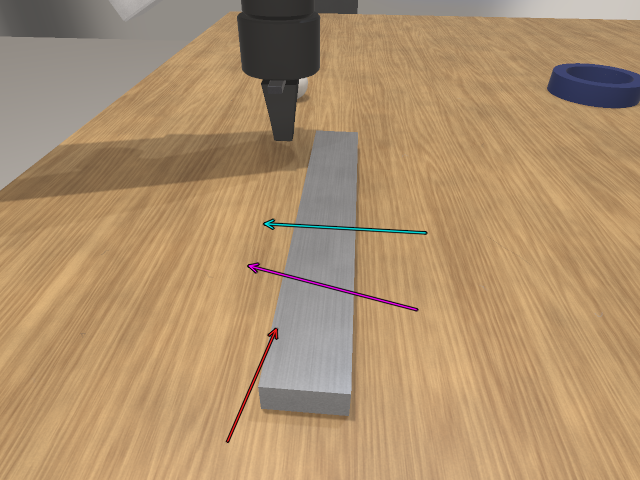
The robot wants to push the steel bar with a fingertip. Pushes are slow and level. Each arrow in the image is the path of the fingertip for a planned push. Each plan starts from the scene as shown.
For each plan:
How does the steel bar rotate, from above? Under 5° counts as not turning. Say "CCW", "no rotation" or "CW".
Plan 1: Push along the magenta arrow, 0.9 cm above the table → CW
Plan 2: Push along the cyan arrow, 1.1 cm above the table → CW
